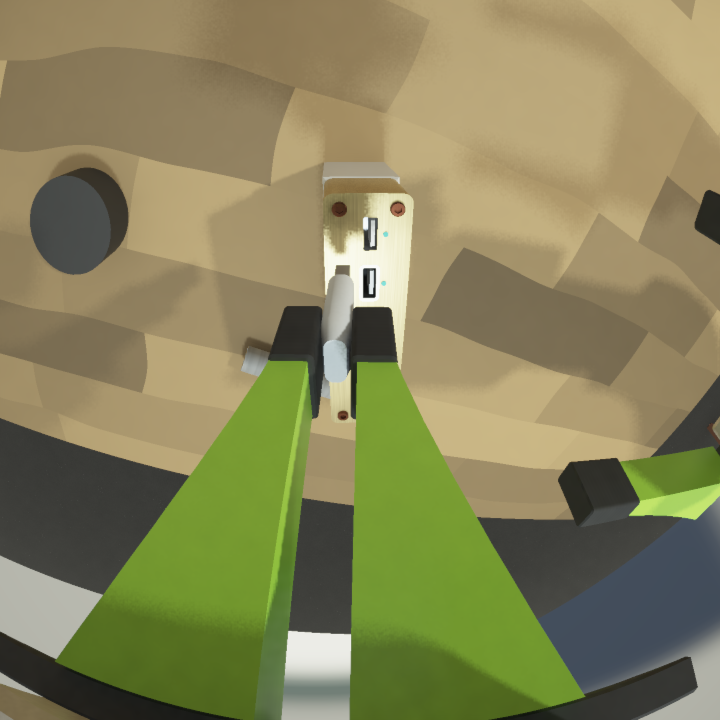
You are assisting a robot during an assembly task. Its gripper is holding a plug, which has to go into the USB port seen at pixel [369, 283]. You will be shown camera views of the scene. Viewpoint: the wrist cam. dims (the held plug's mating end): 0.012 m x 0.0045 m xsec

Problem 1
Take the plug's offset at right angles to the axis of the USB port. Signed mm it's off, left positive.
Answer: 9 mm

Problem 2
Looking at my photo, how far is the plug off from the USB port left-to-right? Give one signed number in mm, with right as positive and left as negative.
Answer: -9 mm

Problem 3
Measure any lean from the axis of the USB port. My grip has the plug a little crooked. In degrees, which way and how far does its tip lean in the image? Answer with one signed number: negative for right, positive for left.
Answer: -5°

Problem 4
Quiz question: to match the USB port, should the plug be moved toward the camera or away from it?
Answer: Away from it

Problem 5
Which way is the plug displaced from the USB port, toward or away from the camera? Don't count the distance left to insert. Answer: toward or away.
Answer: toward
